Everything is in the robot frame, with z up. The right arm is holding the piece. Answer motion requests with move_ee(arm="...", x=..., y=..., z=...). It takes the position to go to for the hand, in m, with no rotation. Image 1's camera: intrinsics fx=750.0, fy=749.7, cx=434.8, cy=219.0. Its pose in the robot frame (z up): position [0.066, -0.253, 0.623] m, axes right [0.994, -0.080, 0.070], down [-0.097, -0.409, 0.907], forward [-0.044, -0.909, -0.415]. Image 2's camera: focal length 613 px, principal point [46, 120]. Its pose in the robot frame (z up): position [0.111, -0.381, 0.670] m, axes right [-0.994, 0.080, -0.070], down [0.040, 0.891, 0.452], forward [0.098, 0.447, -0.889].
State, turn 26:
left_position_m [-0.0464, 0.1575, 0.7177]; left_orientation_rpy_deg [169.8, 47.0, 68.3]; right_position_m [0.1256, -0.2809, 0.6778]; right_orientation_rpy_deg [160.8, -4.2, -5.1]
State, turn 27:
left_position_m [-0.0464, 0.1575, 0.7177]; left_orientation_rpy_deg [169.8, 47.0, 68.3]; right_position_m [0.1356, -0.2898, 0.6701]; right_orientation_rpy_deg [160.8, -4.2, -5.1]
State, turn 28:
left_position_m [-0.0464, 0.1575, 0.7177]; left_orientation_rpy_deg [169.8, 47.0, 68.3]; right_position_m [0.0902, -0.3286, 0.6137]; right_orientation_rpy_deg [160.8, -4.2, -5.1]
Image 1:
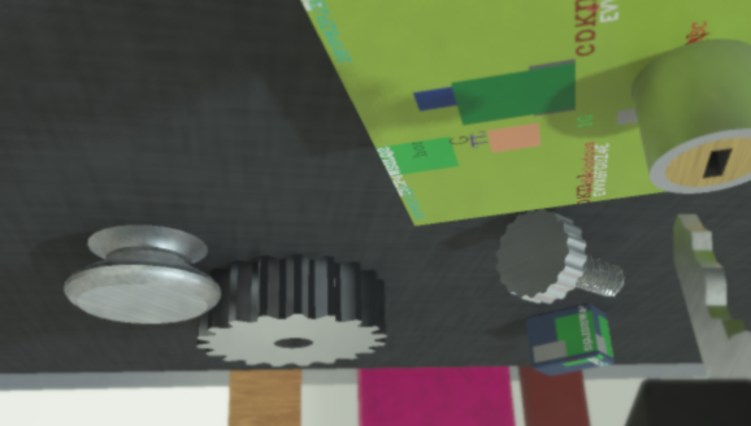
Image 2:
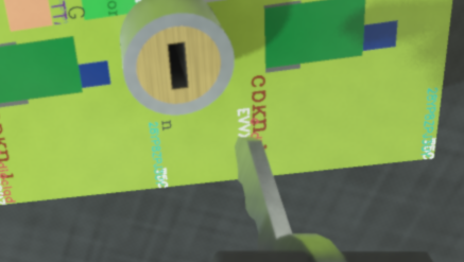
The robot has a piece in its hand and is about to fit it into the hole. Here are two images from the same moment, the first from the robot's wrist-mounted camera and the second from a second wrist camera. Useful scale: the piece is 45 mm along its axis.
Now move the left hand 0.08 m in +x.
move_ee(arm="left", x=0.0336, y=0.1575, z=0.7177)

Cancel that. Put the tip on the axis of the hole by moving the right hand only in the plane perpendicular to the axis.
move_ee(arm="right", x=0.0985, y=-0.3367, z=0.6137)
